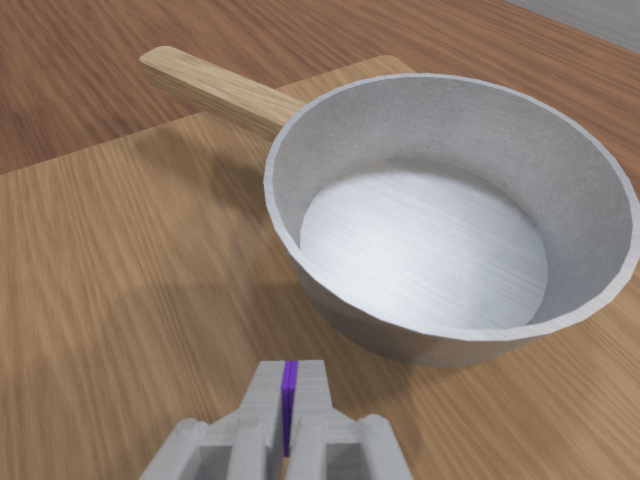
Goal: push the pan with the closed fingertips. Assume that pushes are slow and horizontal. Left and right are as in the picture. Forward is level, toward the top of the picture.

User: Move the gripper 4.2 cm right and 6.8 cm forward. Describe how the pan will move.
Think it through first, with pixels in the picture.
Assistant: The push goes from (292, 392) to (395, 232).
In the picture, it goes mostly up.
The center of mass is at (412, 214). Projected to the push's height, it's at (416, 198).
The push's line passes through the center of mass.
Pushing up, through the center of mass, slides it with almost no turn.
Answer: It slides along with almost no turn.

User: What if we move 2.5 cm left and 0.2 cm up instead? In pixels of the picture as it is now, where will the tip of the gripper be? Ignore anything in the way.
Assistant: (215, 391)

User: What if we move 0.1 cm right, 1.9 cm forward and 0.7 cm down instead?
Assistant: (299, 345)

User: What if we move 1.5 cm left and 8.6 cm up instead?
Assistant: (160, 239)

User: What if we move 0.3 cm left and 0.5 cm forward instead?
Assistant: (285, 377)

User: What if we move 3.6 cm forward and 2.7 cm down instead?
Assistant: (300, 325)
